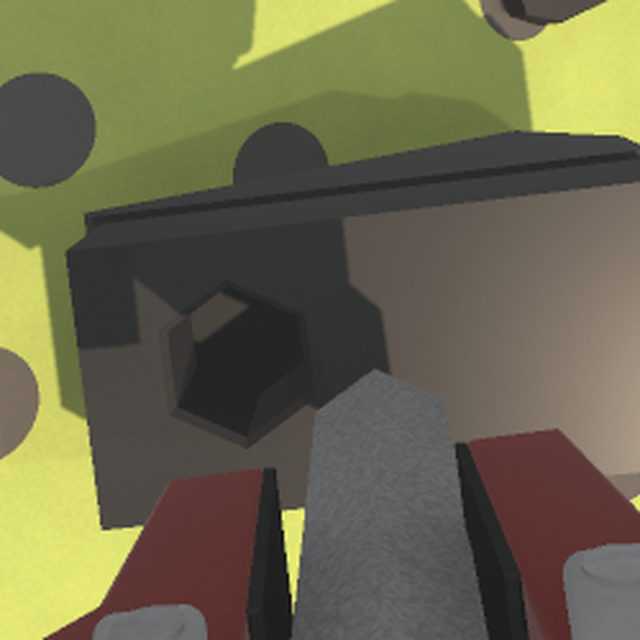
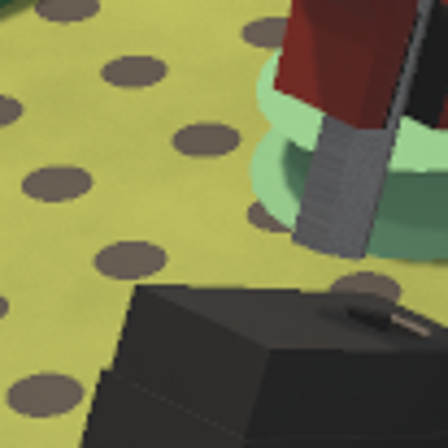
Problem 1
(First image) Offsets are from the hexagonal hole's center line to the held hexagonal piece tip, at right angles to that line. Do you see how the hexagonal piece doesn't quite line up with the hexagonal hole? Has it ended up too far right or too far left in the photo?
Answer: It's ended up too far right.

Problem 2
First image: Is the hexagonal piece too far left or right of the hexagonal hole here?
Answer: right

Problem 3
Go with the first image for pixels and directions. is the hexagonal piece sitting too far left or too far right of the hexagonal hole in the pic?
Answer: too far right

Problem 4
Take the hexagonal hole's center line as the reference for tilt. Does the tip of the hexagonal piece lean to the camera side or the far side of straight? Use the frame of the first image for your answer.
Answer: It leans to the camera side, by 2.4°.

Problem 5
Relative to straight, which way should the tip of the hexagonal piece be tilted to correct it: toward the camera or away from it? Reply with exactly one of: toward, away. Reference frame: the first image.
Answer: away

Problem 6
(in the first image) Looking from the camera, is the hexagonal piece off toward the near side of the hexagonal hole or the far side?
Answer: Far side

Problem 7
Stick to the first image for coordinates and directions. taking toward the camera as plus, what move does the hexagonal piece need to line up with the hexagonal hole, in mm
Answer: +1.2 mm
